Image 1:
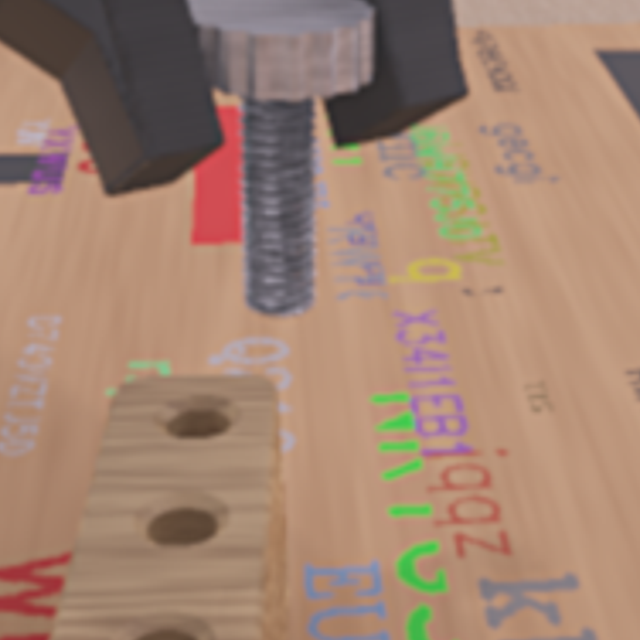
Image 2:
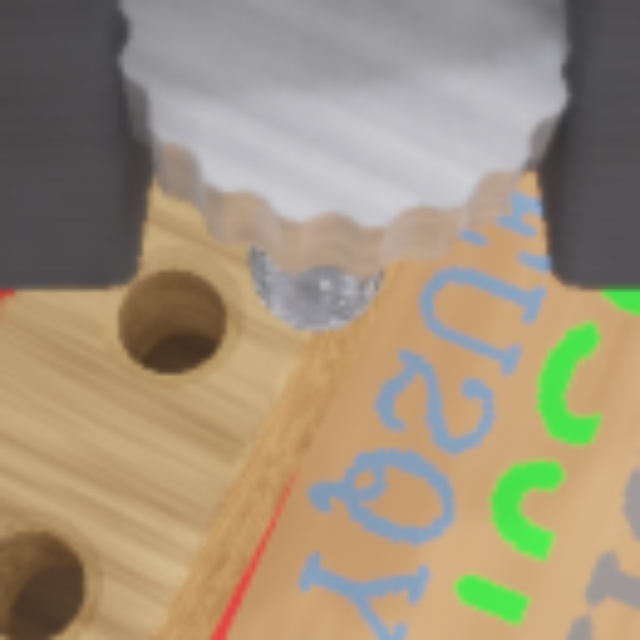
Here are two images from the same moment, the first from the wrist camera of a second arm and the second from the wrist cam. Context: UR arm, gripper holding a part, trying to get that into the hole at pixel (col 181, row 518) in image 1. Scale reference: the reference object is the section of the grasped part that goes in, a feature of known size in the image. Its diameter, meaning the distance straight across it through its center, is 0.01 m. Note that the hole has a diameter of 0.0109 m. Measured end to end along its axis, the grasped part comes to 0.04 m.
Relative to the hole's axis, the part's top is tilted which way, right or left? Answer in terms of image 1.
Right

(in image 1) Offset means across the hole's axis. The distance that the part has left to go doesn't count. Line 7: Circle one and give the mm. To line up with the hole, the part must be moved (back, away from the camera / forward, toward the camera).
Back, away from the camera, 2.9 mm

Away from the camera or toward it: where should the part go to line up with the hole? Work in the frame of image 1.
Away from it

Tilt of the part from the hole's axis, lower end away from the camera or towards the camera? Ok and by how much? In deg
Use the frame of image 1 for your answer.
Towards, 1 degree

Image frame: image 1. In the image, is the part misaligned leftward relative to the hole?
No

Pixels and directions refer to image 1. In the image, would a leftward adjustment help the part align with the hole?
Yes
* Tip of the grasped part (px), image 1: (279, 303)
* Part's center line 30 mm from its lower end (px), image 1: (277, 86)
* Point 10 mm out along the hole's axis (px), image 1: (176, 462)
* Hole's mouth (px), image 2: (170, 315)
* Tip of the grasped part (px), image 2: (315, 270)
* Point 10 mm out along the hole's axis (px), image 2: (161, 281)
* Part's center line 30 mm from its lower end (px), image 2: (338, 94)
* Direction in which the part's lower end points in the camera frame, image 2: [-0.06, 0.21, 0.98]
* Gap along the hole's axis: 36.3 mm
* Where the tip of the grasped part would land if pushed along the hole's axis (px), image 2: (313, 398)
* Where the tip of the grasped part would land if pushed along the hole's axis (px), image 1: (289, 521)

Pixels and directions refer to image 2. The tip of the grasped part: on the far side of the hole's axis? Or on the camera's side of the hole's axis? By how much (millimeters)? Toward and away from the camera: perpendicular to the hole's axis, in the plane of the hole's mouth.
Camera's side, 10.2 mm

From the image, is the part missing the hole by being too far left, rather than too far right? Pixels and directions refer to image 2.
No

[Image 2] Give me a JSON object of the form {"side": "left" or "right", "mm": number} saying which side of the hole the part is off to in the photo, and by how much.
{"side": "right", "mm": 12.6}

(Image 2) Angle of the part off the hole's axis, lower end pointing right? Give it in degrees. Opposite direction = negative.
-2
